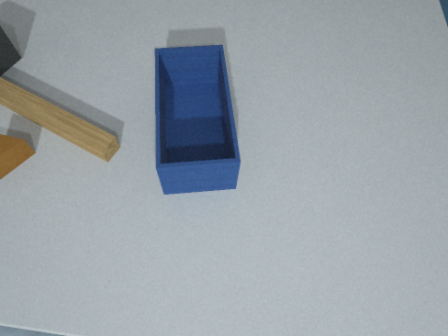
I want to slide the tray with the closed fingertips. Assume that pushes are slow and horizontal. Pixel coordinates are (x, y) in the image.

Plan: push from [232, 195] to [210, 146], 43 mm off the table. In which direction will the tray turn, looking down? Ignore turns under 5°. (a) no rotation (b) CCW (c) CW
a
